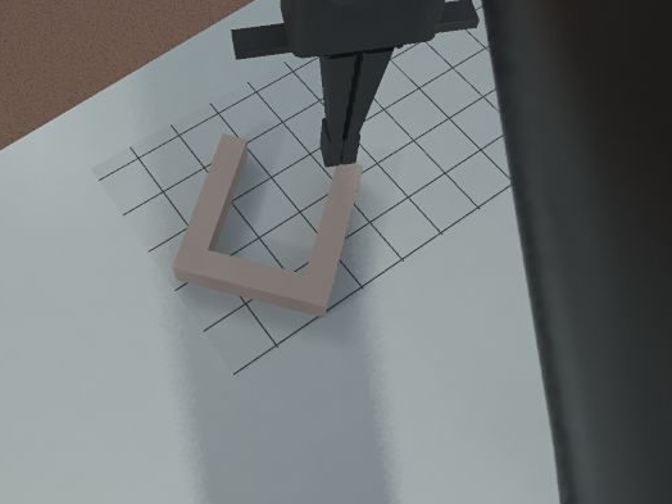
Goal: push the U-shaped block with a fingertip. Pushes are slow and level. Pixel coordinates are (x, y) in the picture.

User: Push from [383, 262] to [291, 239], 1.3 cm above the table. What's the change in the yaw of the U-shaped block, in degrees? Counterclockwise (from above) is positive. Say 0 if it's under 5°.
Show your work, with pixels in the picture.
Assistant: In the picture, it goes mostly left.
The center of mass is at [267, 235].
The push's line passes through the center of mass.
Pushing left, through the center of mass, slides it with almost no turn.
Answer: 0
